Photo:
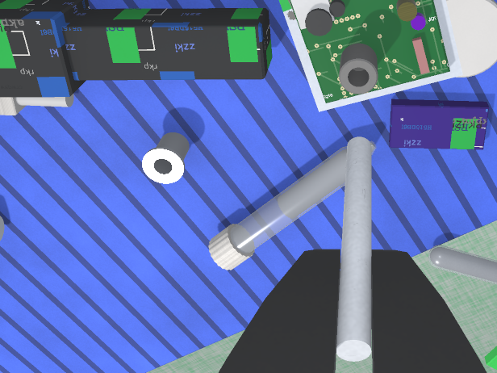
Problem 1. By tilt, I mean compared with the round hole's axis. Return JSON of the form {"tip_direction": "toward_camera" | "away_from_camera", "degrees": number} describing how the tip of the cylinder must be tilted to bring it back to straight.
{"tip_direction": "away_from_camera", "degrees": 7}
